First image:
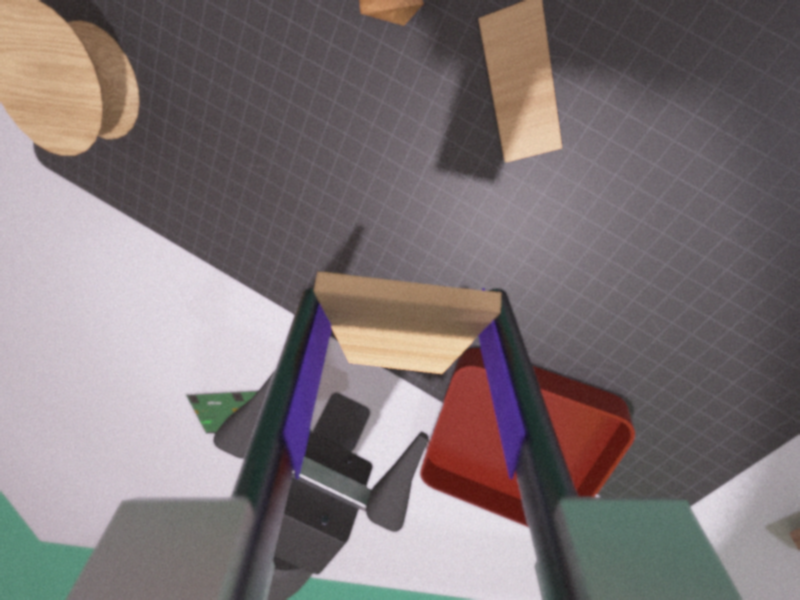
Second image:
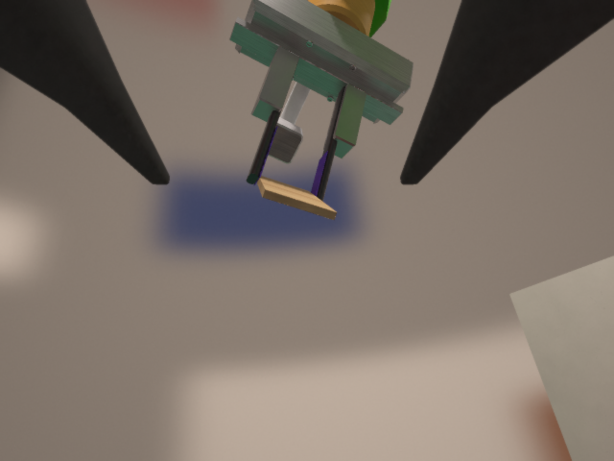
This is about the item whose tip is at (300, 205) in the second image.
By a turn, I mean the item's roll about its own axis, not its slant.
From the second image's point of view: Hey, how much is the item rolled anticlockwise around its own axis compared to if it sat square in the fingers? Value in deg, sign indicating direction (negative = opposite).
6
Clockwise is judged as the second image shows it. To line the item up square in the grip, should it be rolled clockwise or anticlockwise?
clockwise
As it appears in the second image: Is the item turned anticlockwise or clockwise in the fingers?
anticlockwise
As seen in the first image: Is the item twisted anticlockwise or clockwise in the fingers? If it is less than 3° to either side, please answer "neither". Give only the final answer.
clockwise
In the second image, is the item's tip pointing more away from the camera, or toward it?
toward
